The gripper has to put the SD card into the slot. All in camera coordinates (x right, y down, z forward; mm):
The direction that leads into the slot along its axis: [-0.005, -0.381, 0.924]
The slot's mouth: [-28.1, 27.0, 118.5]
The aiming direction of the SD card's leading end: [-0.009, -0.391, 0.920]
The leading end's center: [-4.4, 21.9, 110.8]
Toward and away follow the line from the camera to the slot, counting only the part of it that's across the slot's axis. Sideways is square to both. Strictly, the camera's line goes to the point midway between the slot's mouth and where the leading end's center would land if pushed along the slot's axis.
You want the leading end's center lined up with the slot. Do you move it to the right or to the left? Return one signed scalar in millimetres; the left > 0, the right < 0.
21.3
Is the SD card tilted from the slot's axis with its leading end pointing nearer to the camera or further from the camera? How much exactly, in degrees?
nearer, 1°
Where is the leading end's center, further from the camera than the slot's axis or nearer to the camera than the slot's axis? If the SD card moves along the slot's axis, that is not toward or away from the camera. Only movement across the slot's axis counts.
nearer
